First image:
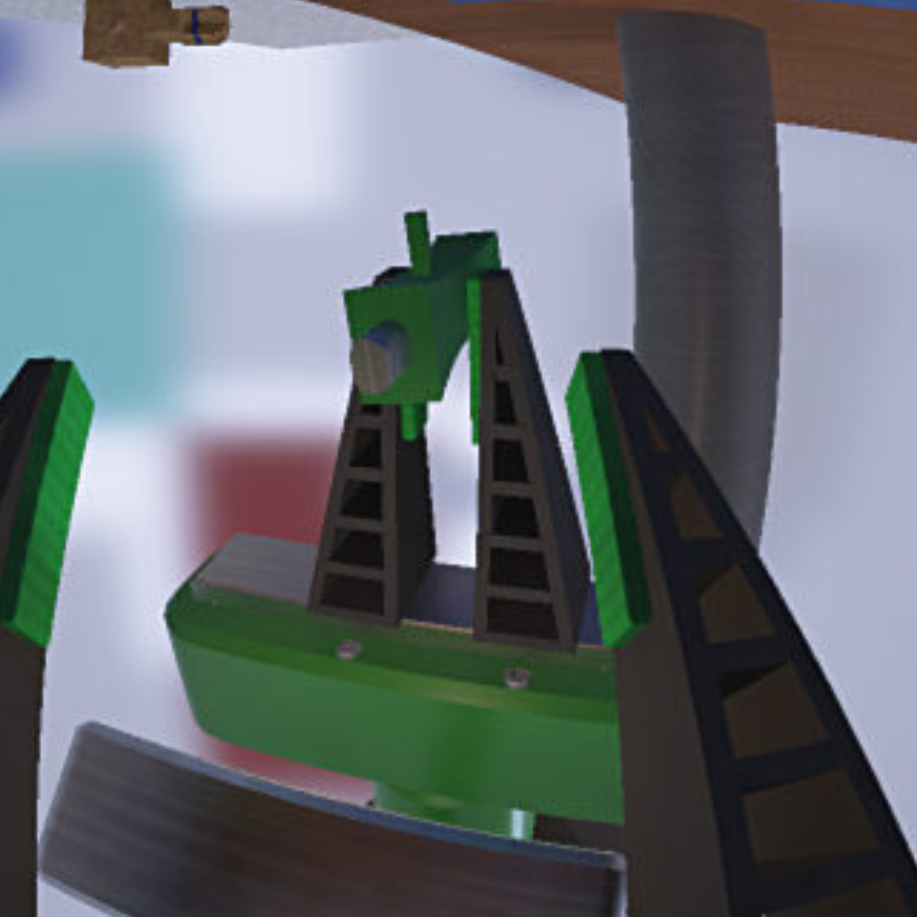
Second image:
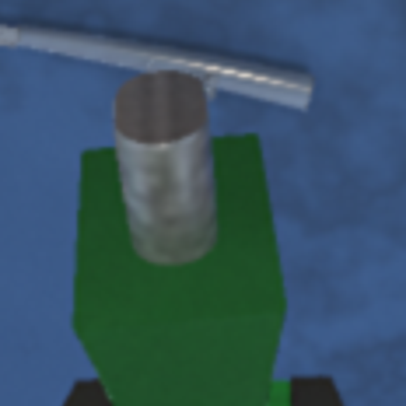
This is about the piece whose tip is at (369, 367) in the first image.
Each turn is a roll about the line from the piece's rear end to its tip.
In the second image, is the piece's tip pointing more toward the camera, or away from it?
toward
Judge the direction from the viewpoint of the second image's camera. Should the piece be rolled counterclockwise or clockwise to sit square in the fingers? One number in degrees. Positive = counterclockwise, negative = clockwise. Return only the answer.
-5
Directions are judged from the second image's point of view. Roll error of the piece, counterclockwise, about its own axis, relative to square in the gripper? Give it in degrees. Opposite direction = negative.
5
